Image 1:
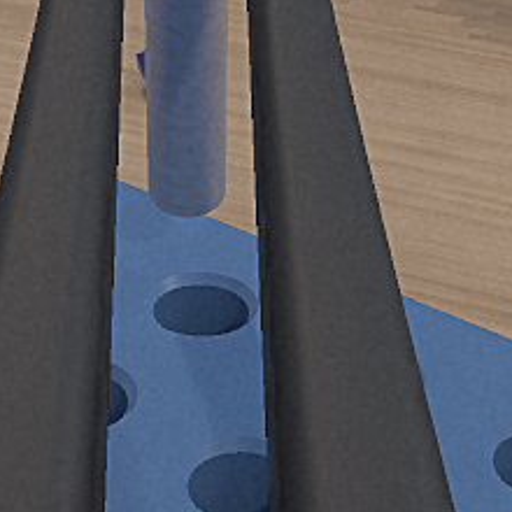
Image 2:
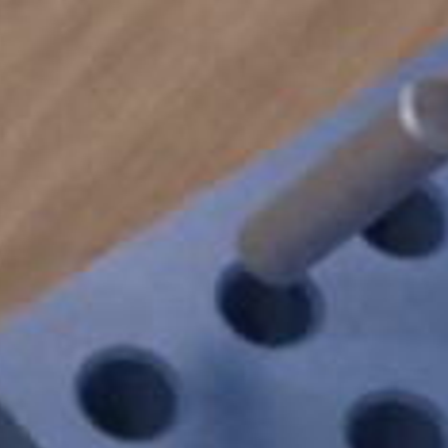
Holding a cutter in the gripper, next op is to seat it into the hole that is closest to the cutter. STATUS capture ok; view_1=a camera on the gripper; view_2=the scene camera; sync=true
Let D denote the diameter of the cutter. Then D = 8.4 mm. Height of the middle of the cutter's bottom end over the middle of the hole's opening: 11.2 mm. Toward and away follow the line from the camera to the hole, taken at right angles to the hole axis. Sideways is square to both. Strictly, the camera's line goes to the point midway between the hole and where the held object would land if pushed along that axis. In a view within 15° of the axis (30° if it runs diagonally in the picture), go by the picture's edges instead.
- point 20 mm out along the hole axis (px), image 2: [318, 204]
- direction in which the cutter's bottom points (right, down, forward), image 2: [-0.29, 0.42, 0.86]
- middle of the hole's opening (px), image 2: [269, 302]
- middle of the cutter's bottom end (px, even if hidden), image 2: [266, 253]
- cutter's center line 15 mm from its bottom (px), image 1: [186, 87]
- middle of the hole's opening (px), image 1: [201, 303]
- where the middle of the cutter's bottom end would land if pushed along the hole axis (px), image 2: [239, 307]
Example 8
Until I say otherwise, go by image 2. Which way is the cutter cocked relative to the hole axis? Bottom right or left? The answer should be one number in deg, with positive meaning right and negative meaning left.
-16
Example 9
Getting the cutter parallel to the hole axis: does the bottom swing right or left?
right
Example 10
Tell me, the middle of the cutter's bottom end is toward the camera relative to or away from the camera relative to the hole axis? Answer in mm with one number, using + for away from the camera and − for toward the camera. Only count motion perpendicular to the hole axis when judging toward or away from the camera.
-2.2
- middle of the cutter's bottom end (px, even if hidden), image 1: [186, 193]
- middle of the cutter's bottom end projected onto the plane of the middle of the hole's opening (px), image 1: [186, 287]
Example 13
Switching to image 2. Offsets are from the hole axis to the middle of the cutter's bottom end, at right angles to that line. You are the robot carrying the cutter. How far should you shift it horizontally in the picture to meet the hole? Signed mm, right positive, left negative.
+2.6 mm
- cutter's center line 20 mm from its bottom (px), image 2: [371, 169]
